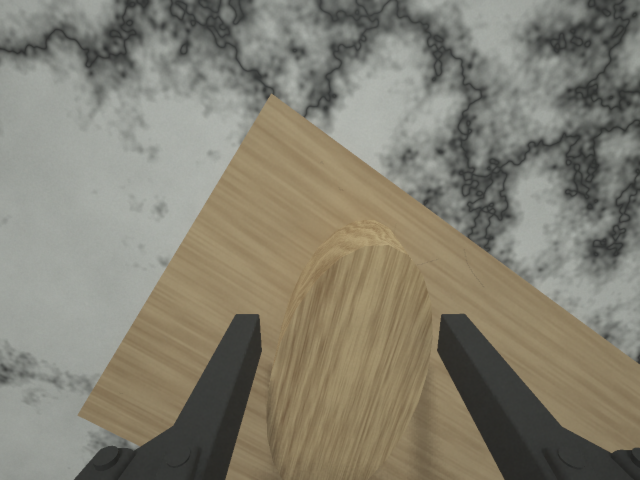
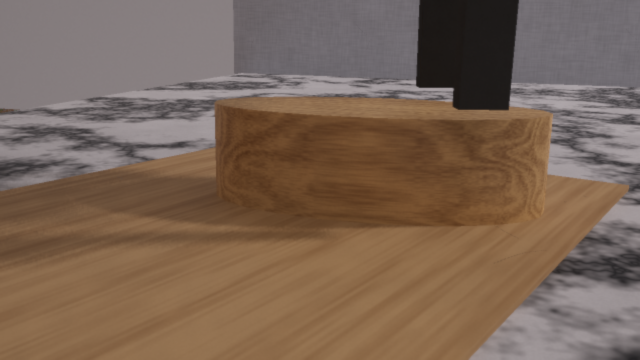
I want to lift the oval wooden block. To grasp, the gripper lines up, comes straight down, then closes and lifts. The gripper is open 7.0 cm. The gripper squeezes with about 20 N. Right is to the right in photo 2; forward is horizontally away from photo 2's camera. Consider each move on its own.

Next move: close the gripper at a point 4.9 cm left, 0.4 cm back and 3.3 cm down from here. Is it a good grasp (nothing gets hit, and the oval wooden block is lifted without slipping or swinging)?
No

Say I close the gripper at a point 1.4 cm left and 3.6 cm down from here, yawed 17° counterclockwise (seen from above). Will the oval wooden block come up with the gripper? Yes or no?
No

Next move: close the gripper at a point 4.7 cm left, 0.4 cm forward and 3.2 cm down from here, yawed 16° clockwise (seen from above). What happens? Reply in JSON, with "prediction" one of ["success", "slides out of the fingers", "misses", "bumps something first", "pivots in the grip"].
{"prediction": "success"}

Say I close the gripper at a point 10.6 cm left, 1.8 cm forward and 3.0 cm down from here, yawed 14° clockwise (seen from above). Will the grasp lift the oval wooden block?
No.

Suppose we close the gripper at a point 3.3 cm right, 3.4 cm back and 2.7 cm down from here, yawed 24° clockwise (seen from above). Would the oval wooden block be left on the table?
Yes.

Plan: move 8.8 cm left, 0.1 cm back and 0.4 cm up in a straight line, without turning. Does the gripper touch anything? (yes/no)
no

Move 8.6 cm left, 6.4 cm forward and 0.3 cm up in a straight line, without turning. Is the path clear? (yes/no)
yes

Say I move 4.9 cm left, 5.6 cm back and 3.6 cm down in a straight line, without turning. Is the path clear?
No

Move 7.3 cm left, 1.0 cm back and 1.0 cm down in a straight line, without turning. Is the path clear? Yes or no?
No

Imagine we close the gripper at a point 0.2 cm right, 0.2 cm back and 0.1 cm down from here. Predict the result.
The fingers miss it, and close on air.

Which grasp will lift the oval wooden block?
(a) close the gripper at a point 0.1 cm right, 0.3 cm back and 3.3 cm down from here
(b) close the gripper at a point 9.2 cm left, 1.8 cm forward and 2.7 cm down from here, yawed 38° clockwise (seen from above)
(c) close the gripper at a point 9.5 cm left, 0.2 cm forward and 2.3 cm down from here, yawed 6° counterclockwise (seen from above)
(a)

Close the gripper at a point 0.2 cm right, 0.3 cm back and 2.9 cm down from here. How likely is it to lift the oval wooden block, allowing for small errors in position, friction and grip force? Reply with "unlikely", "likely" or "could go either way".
likely

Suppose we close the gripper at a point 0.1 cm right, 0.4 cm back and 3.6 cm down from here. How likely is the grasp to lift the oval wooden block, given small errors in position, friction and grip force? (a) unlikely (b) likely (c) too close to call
b

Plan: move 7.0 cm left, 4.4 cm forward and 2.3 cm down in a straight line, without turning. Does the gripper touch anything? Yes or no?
Yes
